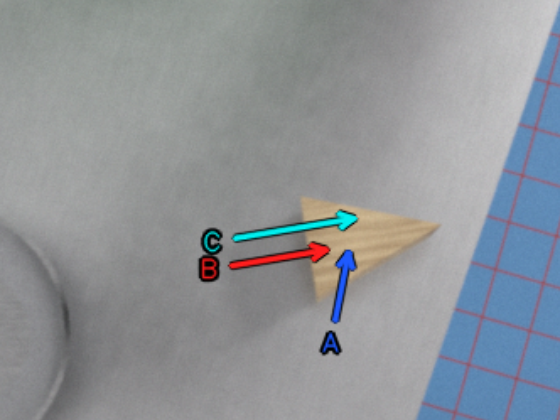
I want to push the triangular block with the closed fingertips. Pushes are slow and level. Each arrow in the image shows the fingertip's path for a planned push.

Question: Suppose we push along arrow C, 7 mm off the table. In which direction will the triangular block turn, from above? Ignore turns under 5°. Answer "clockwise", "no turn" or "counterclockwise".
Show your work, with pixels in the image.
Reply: The push goes from (235, 238) to (353, 218).
In the image, it goes mostly right.
The center of mass is at (351, 245).
The push's line passes above the center of mass.
Pushing right, above the center of mass, turns it clockwise.
Answer: clockwise
